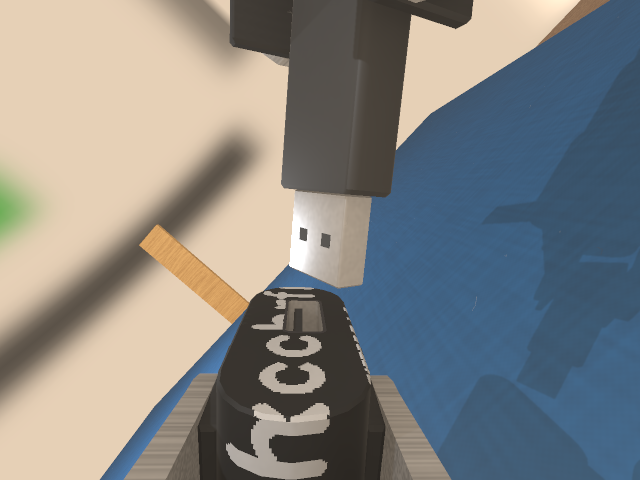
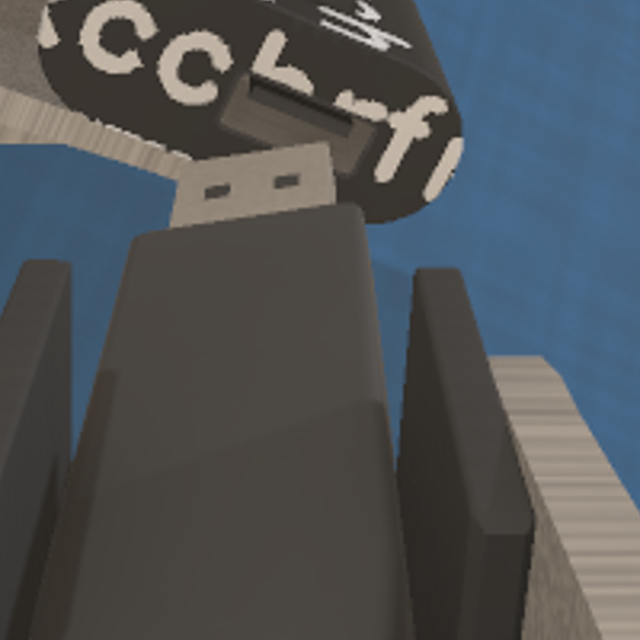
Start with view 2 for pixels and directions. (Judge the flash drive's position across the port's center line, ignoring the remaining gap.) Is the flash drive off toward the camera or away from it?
away
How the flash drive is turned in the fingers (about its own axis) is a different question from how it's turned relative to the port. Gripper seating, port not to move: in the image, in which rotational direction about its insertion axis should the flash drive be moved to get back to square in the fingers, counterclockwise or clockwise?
Clockwise
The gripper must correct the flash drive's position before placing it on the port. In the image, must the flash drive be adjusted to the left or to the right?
To the right
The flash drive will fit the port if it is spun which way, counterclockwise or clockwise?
clockwise
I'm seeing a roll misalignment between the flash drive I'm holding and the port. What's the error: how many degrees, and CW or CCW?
34° CCW
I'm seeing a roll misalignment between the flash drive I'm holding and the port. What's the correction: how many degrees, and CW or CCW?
34° CW
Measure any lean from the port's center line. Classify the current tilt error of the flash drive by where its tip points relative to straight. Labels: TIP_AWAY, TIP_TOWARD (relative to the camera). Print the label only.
TIP_TOWARD
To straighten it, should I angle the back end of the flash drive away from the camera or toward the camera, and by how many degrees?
Toward the camera, 2 degrees
